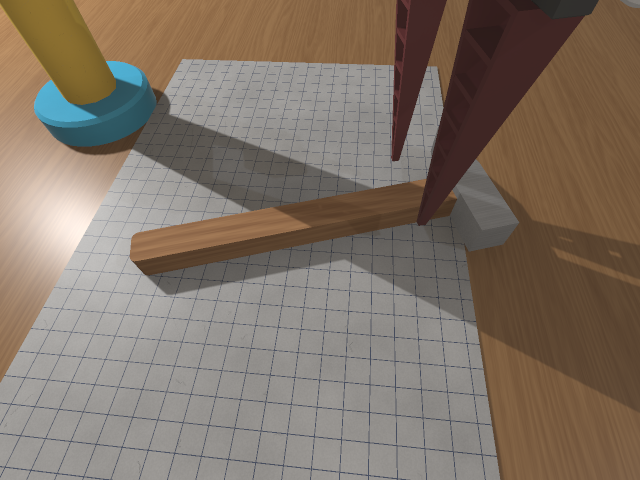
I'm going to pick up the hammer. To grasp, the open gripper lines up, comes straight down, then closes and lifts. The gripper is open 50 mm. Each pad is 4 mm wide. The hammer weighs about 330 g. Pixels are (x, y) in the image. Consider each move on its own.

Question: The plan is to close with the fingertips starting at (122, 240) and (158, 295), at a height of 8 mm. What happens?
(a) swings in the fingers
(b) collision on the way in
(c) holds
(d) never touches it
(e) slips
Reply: e

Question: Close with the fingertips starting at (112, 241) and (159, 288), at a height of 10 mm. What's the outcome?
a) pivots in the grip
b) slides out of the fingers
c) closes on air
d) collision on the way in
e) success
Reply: b

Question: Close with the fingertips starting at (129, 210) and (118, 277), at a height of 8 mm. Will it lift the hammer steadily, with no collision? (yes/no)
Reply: no

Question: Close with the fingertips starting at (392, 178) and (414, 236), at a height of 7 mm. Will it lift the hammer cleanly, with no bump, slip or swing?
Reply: Yes.

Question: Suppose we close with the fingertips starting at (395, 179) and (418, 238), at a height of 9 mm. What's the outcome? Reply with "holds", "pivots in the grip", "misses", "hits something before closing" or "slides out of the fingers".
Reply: holds

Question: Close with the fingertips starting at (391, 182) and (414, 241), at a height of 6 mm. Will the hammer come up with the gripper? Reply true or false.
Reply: true
